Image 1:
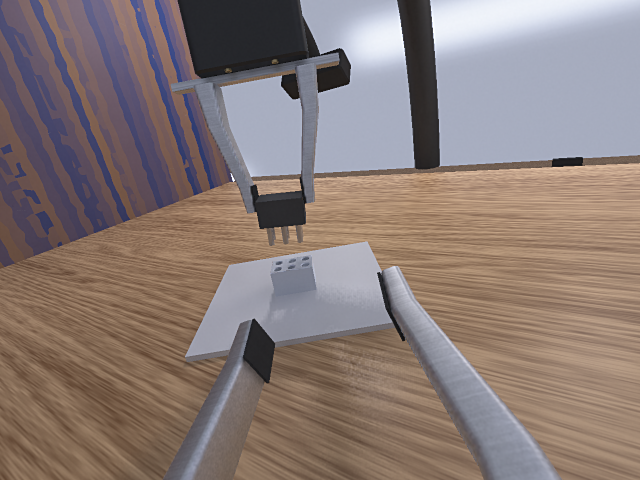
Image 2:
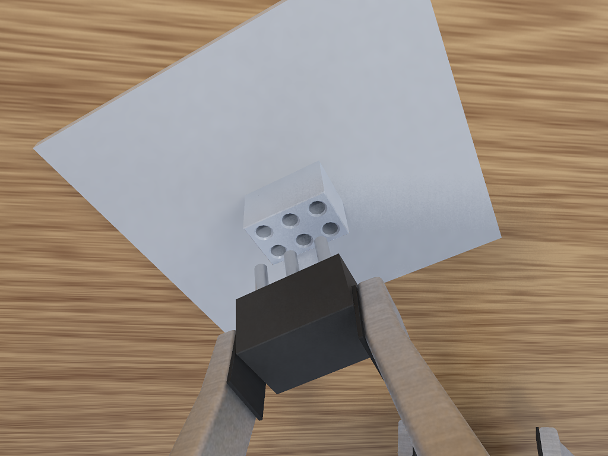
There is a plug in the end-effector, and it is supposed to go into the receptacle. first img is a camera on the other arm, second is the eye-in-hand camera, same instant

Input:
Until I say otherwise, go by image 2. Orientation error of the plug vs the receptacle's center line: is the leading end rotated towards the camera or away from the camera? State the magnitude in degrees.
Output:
away, 1.9 degrees
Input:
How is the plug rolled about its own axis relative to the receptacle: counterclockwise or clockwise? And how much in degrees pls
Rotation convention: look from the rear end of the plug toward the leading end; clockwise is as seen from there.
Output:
clockwise, 1.1 degrees
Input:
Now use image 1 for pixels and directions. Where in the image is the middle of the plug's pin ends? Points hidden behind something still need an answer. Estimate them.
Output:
[286, 240]
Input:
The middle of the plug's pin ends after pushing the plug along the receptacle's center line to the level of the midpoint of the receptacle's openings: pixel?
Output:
[291, 262]
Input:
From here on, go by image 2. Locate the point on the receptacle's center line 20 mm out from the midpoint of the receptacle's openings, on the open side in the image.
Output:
[299, 265]
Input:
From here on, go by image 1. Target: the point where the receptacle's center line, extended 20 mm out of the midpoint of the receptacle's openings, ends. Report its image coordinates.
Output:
[287, 242]
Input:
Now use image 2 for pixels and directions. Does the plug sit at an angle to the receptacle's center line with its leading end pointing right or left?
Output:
left
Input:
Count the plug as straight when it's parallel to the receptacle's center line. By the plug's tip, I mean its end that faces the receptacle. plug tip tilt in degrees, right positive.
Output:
-3.3
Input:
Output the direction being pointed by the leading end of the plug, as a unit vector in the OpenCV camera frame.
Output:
[-0.12, -0.60, 0.79]
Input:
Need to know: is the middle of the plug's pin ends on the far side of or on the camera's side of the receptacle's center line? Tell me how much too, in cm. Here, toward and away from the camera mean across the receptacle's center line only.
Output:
camera's side, 0.15 cm
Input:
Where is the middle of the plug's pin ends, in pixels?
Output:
[297, 265]
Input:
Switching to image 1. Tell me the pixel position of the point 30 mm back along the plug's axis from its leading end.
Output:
[281, 206]
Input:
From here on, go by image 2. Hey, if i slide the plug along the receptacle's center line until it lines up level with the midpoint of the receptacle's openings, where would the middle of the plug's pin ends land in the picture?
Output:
[294, 228]
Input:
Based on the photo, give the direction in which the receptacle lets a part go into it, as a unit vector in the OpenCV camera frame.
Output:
[-0.06, -0.63, 0.77]
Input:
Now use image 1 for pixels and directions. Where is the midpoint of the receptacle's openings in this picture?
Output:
[291, 263]
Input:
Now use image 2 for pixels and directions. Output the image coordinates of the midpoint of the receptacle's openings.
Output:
[297, 231]
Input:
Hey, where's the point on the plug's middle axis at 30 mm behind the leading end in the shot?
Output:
[308, 330]
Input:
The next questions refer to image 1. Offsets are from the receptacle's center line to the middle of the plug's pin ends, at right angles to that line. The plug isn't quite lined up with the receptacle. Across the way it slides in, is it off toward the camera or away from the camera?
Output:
away
